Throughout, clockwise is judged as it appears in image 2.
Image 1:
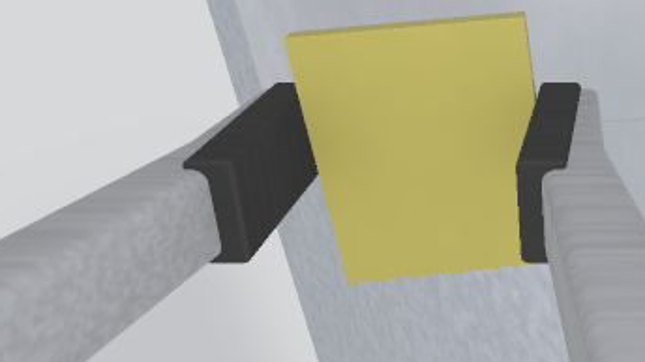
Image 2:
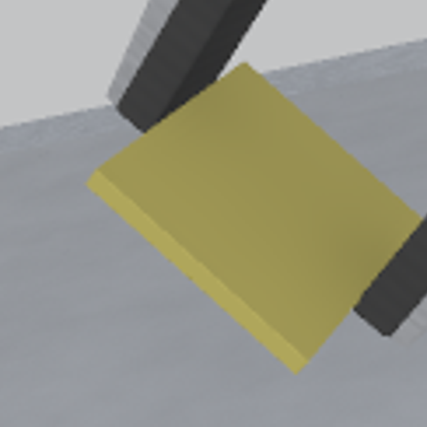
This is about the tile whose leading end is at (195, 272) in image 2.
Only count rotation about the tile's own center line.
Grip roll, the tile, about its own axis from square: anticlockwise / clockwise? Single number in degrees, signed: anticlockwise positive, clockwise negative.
-4

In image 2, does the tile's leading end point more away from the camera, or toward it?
toward

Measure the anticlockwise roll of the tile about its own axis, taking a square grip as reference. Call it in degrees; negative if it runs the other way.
-4
